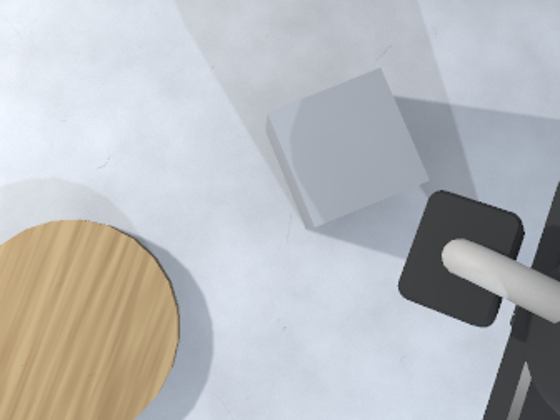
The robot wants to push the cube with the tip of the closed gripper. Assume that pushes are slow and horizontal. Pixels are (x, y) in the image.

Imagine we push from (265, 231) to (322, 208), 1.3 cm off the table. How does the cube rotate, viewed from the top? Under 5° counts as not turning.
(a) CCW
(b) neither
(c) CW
a
